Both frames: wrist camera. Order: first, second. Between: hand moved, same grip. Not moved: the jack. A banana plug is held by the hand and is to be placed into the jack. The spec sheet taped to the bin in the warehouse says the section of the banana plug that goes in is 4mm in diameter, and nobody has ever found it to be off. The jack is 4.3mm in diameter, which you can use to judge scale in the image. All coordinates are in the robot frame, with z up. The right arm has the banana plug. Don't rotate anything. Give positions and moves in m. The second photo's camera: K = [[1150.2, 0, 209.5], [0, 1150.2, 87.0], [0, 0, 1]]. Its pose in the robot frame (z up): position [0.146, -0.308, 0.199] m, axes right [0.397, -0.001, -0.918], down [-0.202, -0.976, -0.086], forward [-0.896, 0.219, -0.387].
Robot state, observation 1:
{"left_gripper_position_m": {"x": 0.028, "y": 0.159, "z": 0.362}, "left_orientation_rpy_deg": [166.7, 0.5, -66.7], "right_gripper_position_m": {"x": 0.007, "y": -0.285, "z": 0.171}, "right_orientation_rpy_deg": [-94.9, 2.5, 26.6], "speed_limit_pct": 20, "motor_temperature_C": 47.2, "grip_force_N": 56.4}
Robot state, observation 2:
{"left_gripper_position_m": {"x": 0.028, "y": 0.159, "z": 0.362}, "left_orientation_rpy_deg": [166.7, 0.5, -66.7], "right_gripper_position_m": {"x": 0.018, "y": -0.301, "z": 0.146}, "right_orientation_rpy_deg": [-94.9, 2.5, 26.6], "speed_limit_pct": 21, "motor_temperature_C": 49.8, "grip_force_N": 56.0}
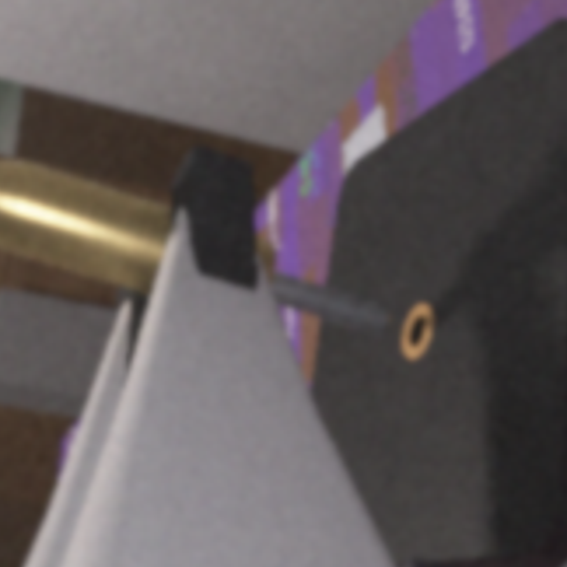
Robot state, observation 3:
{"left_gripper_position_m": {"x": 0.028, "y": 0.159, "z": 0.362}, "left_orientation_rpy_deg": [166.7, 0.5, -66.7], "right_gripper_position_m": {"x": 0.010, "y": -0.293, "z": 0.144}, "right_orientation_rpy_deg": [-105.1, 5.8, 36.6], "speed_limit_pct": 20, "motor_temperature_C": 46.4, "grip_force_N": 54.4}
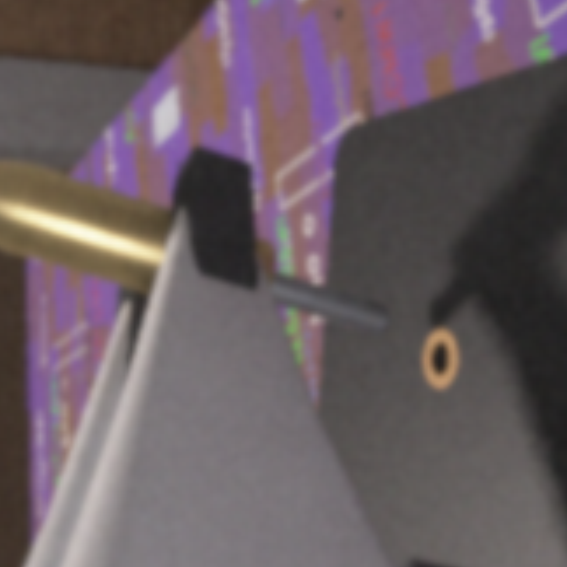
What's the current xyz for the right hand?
{"x": 0.010, "y": -0.293, "z": 0.144}

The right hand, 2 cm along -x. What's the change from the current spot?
{"x": -0.020, "y": 0.000, "z": 0.000}
